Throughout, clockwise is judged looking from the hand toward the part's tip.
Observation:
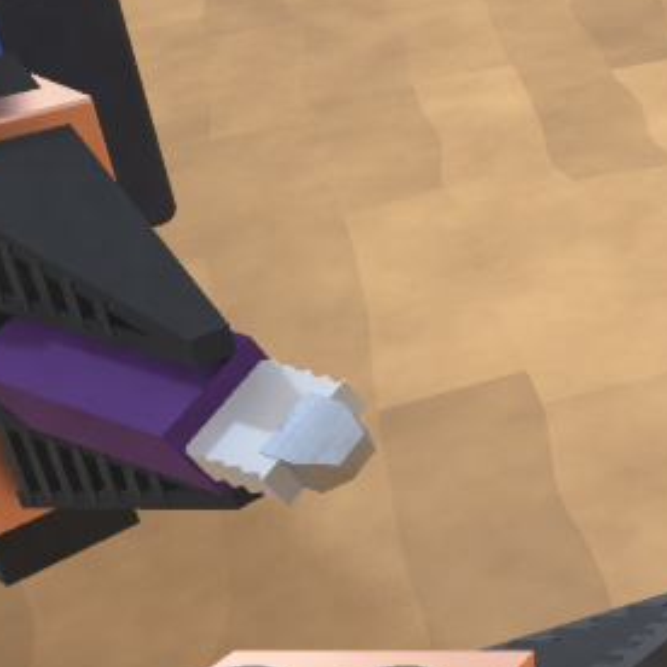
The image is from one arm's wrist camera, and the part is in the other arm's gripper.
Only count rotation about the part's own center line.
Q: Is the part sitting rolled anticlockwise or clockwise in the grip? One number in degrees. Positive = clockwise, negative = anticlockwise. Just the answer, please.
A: +24

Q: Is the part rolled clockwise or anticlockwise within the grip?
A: clockwise
